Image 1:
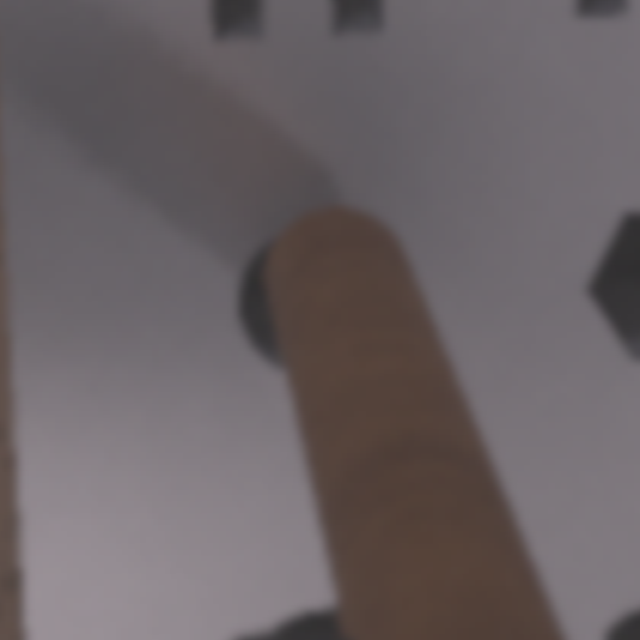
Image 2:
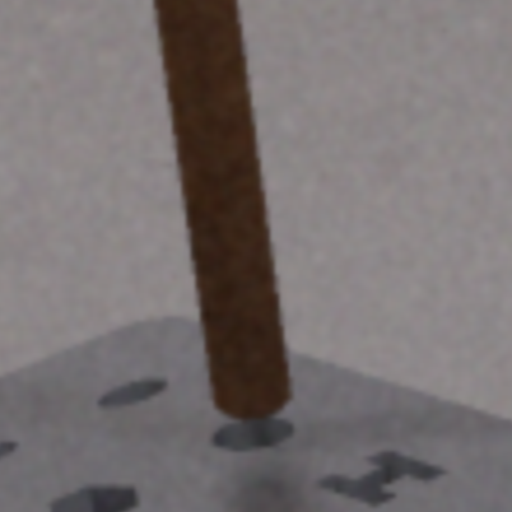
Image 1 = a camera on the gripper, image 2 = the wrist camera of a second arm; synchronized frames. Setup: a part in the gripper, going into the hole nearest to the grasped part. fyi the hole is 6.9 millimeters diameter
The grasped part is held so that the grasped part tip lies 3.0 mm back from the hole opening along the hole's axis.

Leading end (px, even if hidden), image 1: (337, 273)
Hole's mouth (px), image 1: (313, 302)
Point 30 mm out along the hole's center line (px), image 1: (397, 494)
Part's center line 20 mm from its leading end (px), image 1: (376, 397)
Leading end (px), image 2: (254, 409)
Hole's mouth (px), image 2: (252, 433)
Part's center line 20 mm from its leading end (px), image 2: (220, 173)
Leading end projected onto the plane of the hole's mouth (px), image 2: (259, 442)
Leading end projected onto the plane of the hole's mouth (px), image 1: (330, 259)
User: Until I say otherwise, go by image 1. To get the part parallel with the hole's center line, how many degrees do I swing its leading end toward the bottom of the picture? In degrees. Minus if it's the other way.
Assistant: +1
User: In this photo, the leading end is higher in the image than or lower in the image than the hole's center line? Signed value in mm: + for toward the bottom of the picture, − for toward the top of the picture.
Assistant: -2.0
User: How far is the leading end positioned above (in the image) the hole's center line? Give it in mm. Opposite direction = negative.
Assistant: +2.0
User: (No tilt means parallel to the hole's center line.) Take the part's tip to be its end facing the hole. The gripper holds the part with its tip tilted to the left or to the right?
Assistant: The tip is tilted to the right.
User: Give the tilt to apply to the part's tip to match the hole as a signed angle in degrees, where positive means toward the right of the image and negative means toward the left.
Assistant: -2°
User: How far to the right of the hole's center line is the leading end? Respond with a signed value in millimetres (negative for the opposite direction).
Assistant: +0.8
